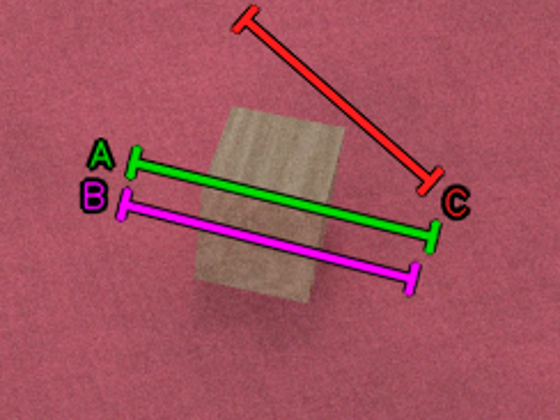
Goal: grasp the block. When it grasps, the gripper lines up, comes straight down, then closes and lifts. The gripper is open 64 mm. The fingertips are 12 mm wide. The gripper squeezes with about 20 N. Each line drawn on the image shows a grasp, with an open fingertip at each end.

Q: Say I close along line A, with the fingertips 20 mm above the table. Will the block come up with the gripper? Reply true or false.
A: true
